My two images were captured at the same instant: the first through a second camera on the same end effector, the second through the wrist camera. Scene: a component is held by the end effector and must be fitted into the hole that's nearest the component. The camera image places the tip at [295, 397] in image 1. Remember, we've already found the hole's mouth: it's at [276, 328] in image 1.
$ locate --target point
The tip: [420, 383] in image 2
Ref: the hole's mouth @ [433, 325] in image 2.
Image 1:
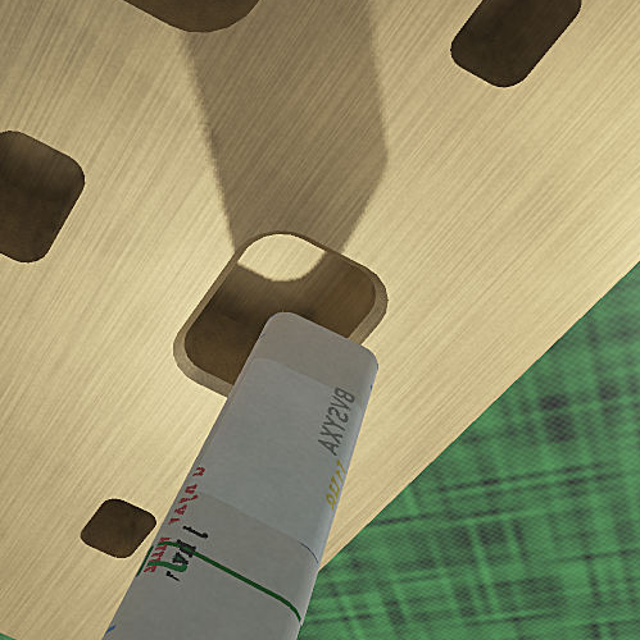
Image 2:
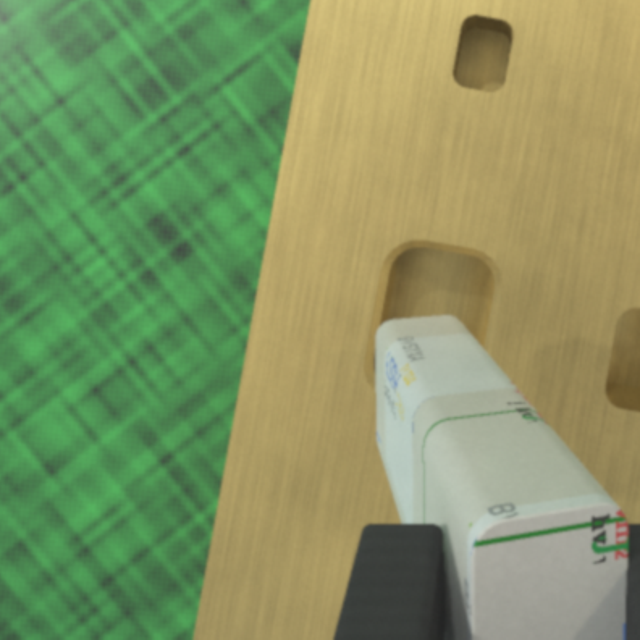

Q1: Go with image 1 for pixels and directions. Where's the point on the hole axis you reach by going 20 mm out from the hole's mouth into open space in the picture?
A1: [274, 398]
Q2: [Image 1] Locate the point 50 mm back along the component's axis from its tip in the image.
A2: [206, 613]
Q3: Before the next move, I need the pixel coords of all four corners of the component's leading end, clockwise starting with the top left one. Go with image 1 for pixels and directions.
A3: [275, 303], [386, 356], [314, 484], [214, 434]
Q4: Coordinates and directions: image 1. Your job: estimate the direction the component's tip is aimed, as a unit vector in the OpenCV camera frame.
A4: [0.36, -0.41, 0.84]
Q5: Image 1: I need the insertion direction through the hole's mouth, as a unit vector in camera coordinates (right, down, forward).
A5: [0.14, -0.55, 0.82]
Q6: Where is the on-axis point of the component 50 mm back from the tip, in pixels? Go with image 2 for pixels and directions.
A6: [476, 490]
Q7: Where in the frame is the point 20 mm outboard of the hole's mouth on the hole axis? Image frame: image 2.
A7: [428, 345]
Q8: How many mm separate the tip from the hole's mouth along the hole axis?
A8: 26.1 mm
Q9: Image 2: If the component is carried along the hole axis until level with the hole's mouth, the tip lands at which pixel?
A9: [428, 352]
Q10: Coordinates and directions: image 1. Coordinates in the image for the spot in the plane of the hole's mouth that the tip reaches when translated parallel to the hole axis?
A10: [296, 303]
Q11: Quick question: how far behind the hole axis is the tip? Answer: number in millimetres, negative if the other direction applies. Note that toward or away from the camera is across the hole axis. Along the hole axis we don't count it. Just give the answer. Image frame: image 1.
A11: -5.8
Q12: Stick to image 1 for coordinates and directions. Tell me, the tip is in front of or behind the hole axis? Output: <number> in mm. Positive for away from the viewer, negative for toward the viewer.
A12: -5.8
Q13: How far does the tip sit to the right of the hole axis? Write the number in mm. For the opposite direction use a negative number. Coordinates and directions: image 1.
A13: 3.5
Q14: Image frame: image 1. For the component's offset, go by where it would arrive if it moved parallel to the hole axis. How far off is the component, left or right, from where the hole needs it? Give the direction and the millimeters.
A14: 3.5 mm right
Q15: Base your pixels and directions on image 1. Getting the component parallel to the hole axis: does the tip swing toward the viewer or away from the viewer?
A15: toward
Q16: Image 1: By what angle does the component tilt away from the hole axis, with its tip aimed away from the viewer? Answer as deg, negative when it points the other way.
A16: 8
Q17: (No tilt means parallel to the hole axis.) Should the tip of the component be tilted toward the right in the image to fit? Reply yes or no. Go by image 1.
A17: no
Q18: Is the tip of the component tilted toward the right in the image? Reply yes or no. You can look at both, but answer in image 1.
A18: yes
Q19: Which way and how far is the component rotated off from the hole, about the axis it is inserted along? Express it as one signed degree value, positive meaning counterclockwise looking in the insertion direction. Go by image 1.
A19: +11°
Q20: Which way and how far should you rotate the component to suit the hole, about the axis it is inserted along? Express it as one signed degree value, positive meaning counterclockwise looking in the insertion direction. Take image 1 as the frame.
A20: -11°
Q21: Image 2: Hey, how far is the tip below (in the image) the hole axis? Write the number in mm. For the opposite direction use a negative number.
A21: 6.7
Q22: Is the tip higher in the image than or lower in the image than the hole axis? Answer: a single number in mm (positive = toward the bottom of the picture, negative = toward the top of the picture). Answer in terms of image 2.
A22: 6.7
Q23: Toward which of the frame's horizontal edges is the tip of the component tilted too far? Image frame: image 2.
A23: Toward the top edge
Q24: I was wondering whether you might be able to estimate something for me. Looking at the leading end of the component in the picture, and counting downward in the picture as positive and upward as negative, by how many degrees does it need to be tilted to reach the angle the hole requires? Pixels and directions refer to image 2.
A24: +3°
